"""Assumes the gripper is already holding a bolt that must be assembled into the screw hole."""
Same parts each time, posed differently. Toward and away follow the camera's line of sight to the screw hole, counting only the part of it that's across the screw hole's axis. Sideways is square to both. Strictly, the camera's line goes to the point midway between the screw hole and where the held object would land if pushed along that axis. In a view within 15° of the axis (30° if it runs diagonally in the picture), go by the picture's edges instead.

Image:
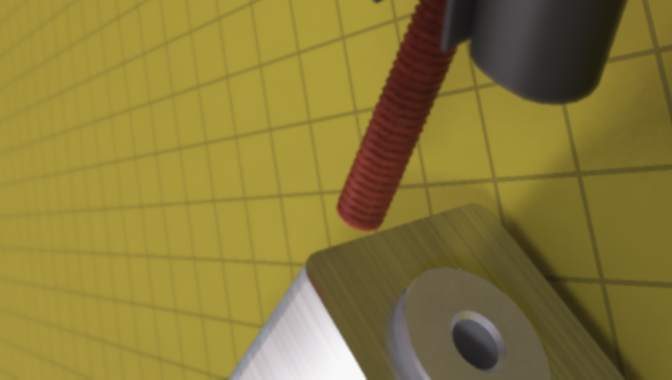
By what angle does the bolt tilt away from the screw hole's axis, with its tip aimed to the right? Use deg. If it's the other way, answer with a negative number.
11
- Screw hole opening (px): (478, 340)
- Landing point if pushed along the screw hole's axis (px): (337, 246)
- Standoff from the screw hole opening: 6 mm

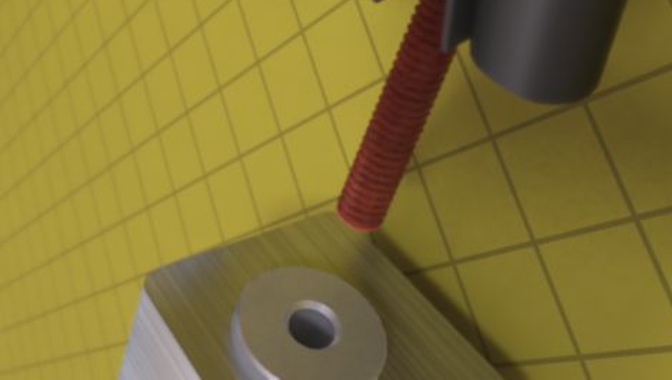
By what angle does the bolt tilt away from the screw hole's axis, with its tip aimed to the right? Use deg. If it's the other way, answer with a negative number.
0
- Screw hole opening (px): (313, 324)
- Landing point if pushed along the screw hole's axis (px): (313, 324)
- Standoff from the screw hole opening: 19 mm

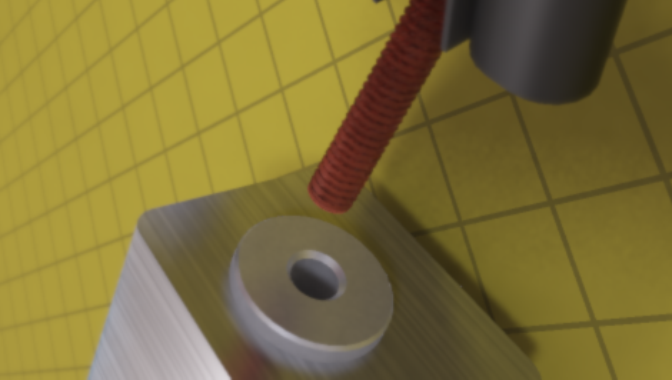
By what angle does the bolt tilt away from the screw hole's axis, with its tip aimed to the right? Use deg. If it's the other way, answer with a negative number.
-4
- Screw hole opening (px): (316, 274)
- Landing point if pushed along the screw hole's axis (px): (304, 249)
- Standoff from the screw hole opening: 9 mm

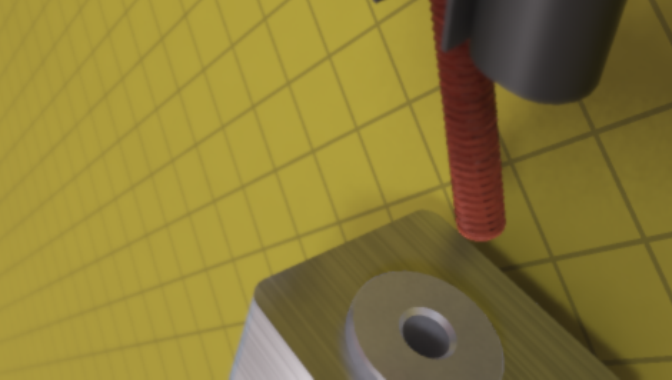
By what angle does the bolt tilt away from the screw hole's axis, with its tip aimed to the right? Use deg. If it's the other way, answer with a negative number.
22
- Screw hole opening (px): (427, 332)
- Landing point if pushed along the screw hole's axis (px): (435, 319)
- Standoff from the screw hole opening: 17 mm

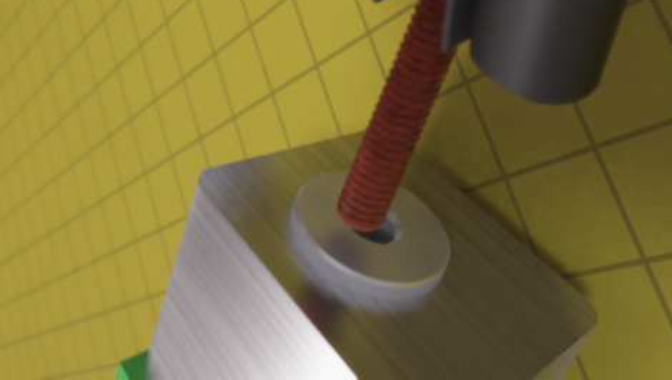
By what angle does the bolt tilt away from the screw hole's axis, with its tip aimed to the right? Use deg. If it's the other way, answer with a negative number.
0
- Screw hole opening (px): (374, 221)
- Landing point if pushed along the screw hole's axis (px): (351, 232)
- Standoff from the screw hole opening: 3 mm

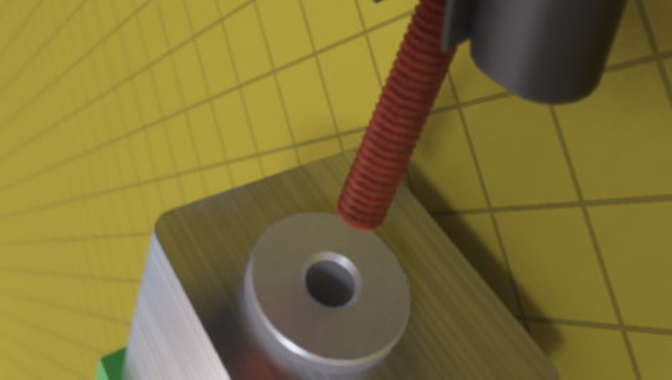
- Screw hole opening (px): (331, 279)
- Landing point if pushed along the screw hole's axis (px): (338, 255)
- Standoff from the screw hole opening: 8 mm

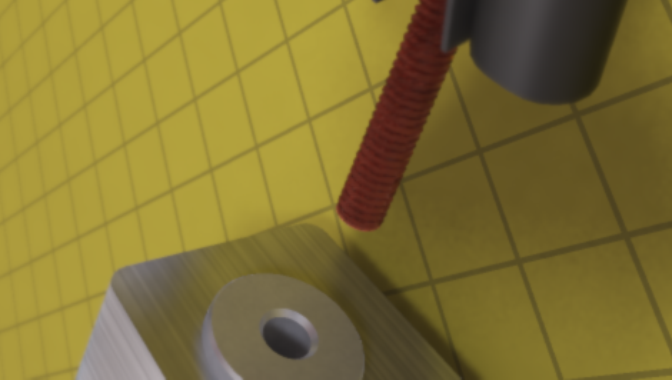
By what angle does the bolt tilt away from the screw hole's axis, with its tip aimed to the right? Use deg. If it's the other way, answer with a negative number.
3
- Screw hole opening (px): (289, 333)
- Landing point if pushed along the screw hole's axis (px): (306, 321)
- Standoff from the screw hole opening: 17 mm

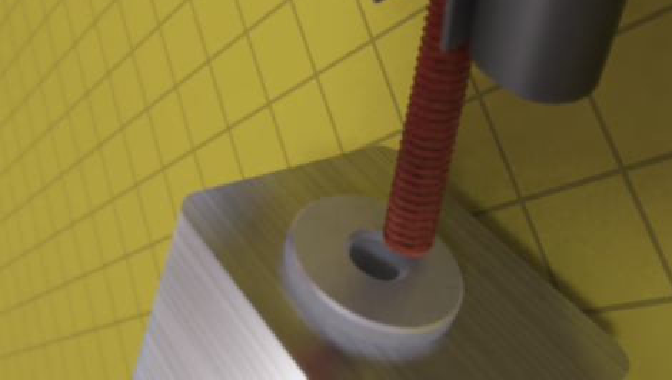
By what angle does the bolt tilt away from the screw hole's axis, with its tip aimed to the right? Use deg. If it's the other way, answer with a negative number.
11
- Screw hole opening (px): (378, 254)
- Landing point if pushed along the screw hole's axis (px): (404, 245)
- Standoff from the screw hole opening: 1 mm
